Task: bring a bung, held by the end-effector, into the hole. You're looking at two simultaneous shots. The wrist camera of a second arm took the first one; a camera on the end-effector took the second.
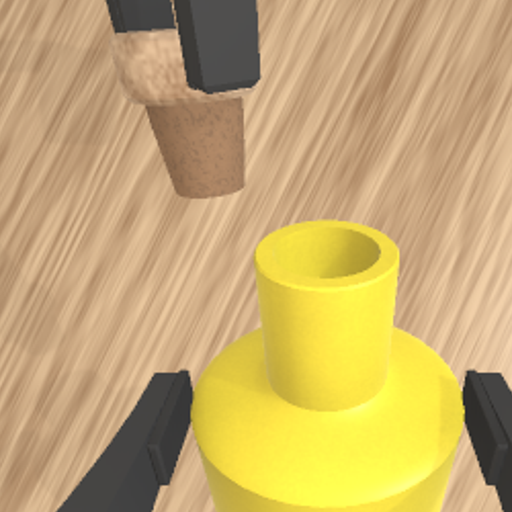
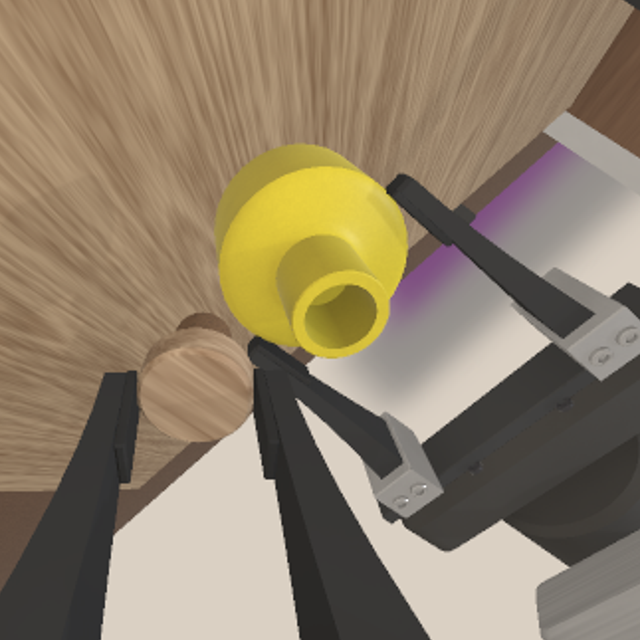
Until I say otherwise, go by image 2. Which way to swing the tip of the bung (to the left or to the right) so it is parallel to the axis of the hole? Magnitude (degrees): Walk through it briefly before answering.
Tip at [203, 337]
20 mm back along its center line: [196, 384]
If it were straight, that would be at [205, 385]
The difference has a component of 8.1 px to the left
At about 4.61 px/mm, that's 8.1 / 4.61 = 1.8 mm
Its back end leans asin(1.8 / 20) = 5° that way, so its tip points to the right
So: left, 5°

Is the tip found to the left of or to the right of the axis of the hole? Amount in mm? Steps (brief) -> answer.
Tip at [203, 337], hole at [340, 317]
Gap along the axis ≈ 1.1 mm
Pushed straight in, it lands at [203, 335]
Its miss has a component of 136.5 px to the left
Scale that way ≈ 4.05 px/mm
Offset = 136.5 / 4.05 = 33.7 mm
So: left, 33.7 mm

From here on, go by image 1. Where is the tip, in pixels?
[210, 187]

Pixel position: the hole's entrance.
[326, 250]

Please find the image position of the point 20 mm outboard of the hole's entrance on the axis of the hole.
[325, 118]

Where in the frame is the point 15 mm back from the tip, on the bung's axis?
[194, 103]

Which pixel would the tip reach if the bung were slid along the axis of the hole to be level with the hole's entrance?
[211, 193]
